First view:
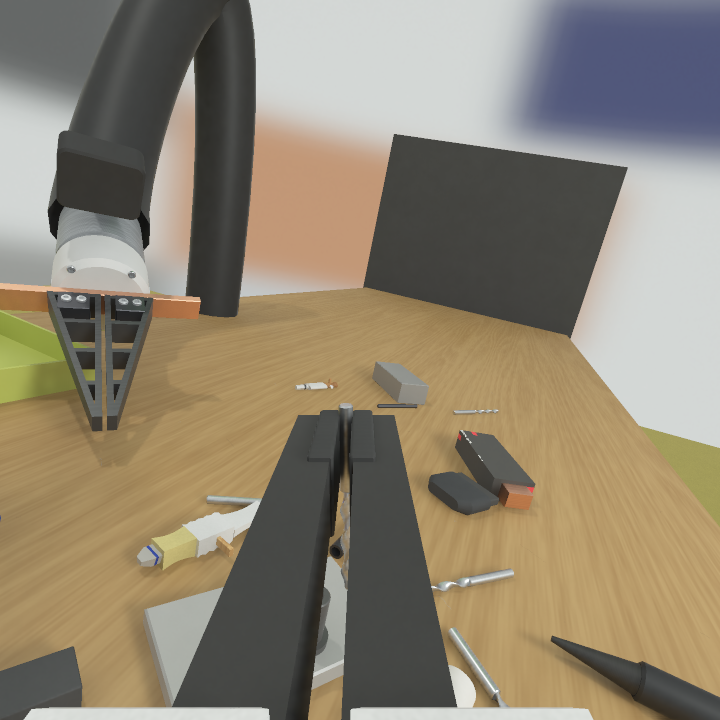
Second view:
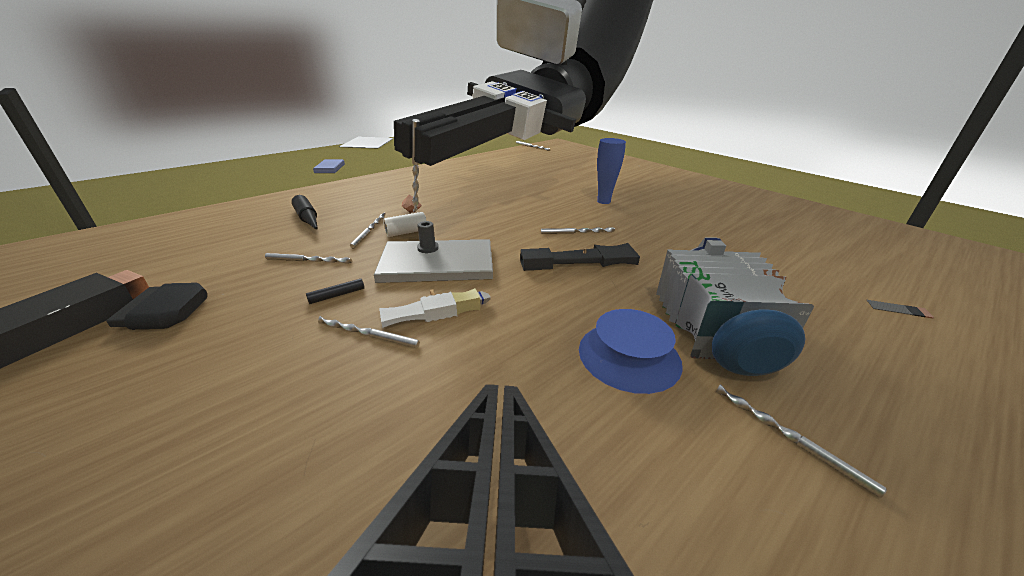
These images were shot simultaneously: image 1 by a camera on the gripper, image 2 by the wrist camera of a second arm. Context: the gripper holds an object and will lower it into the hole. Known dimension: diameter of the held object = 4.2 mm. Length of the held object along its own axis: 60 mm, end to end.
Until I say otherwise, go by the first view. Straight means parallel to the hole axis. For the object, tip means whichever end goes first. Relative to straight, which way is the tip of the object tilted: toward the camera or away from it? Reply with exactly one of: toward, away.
toward
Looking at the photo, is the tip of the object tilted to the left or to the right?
To the right.
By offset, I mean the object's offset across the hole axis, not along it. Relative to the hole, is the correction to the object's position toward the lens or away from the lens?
Away from the lens
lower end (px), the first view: (347, 585)
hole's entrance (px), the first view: (315, 594)
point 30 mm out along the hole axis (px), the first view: (331, 515)
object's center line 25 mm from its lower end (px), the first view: (346, 514)
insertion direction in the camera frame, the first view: [-0.20, 0.94, 0.28]
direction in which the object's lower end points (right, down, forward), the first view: [0.00, 0.97, 0.23]
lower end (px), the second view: (415, 210)
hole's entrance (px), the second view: (425, 223)
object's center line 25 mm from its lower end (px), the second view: (415, 175)
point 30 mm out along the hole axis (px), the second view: (420, 179)
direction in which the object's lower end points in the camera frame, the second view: [-0.16, 0.75, 0.64]
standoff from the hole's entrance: 7.1 mm
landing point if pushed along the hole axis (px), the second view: (416, 220)
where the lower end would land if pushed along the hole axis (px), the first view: (343, 603)
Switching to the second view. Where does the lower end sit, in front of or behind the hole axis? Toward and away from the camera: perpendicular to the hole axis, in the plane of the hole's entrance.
behind
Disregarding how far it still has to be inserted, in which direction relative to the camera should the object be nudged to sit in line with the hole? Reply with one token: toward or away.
toward
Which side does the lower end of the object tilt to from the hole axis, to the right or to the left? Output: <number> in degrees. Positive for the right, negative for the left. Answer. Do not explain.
-6
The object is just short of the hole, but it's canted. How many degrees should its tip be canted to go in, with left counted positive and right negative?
-6°
